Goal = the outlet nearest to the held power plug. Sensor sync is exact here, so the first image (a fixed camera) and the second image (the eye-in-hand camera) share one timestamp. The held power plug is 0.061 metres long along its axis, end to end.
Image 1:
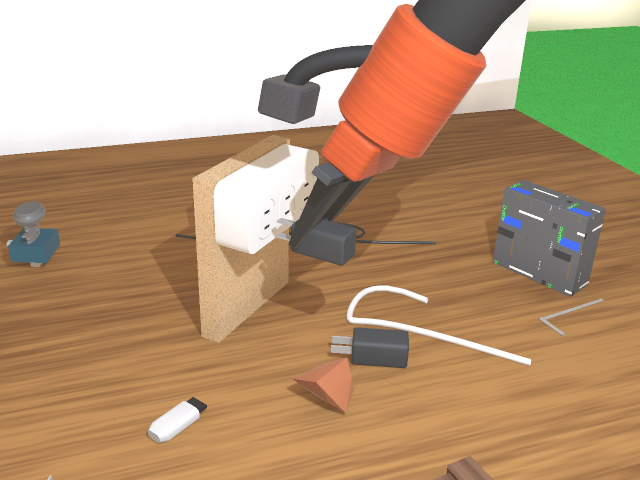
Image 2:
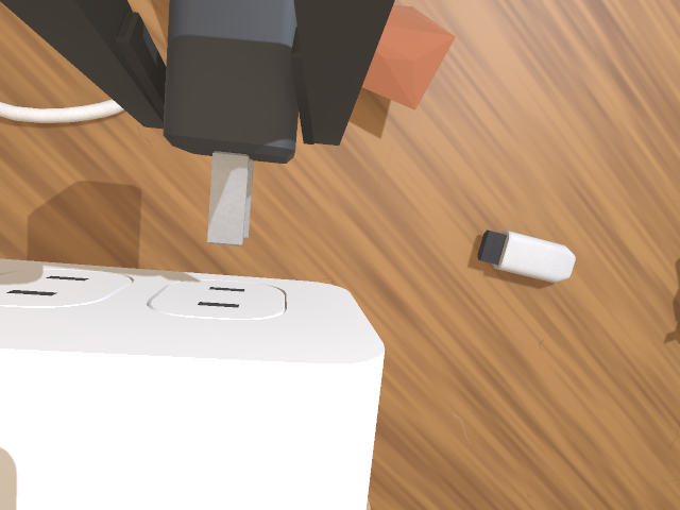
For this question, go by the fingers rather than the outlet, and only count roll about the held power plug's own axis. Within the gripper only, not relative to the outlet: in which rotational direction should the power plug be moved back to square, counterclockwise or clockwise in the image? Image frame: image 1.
Clockwise
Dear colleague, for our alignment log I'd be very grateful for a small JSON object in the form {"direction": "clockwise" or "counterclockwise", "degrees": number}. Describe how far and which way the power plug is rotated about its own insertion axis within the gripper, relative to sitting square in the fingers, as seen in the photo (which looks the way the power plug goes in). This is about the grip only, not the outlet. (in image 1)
{"direction": "counterclockwise", "degrees": 10}
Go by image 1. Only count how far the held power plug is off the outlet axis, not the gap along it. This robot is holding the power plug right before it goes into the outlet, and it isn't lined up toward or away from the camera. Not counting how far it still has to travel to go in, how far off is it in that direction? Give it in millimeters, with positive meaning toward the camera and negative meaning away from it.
-2.0 mm
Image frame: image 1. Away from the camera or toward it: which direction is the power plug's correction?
Toward the camera.
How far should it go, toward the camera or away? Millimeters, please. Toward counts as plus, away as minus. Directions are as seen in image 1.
+2.0 mm
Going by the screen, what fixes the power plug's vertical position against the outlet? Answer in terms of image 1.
Bring it higher
